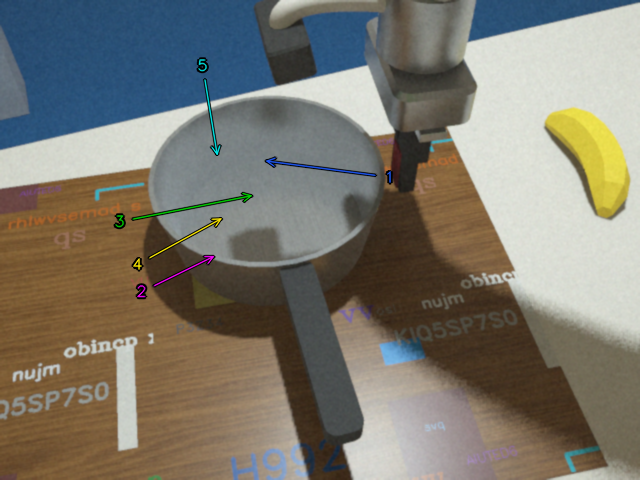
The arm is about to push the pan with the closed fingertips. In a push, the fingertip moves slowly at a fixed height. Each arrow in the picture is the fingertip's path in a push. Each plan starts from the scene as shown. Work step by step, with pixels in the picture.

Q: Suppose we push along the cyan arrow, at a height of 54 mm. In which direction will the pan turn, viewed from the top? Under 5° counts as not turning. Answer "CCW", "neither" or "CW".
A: Center of mass: (272, 214)
Path: (204, 79) to (217, 154)
Looking along the push, its line passes 33 mm right of the center of mass.
Pushing on the right turns it counterclockwise.
Answer: CCW

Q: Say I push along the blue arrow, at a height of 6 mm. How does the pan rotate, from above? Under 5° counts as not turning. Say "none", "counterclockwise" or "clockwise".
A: Center of mass: (272, 214)
Path: (375, 175) to (266, 161)
Looking along the push, its line passes 69 mm right of the center of mass.
Pushing on the right turns it counterclockwise.
Answer: counterclockwise
